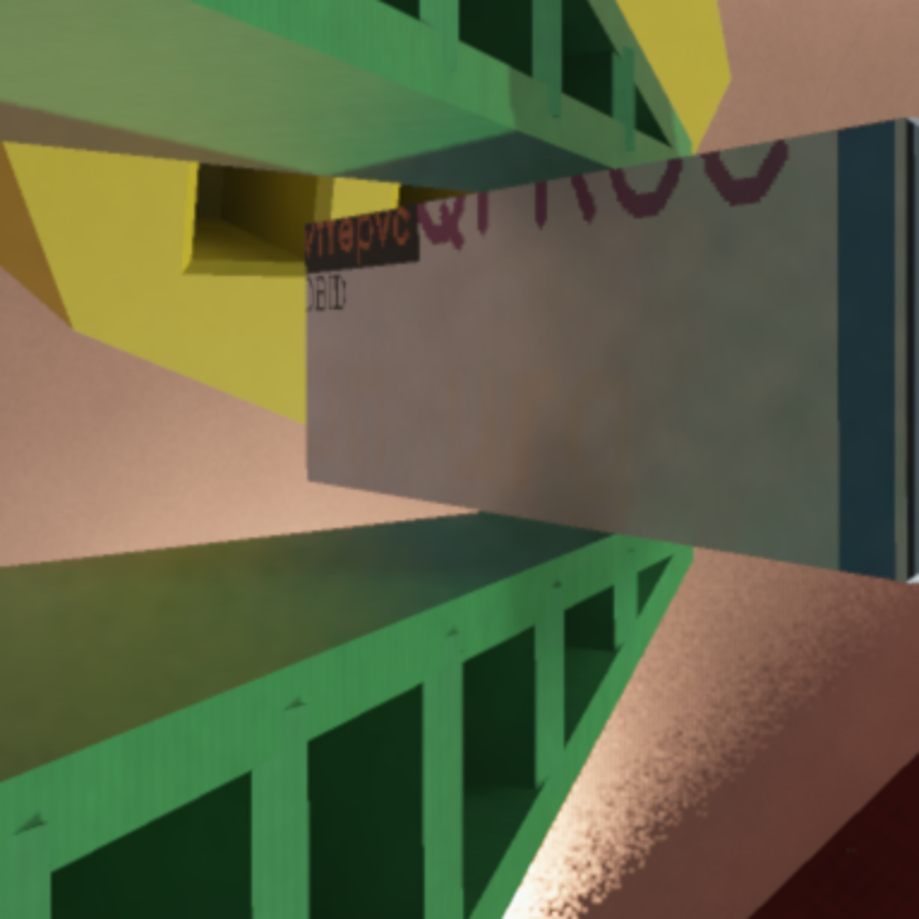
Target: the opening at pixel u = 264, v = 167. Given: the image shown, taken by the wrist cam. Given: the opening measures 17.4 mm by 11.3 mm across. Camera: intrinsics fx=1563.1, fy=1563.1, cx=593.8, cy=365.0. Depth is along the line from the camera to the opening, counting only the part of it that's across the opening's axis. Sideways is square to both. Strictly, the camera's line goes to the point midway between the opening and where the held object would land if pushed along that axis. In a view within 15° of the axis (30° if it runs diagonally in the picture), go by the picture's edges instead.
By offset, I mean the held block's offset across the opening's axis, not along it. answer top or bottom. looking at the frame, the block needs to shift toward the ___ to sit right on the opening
top
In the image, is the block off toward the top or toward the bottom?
Bottom
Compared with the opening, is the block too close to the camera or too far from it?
Too close
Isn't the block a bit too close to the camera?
Yes
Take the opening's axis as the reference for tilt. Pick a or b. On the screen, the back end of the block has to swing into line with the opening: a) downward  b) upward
a
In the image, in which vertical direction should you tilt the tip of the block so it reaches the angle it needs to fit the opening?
Up
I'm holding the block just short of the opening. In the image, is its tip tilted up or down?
Down
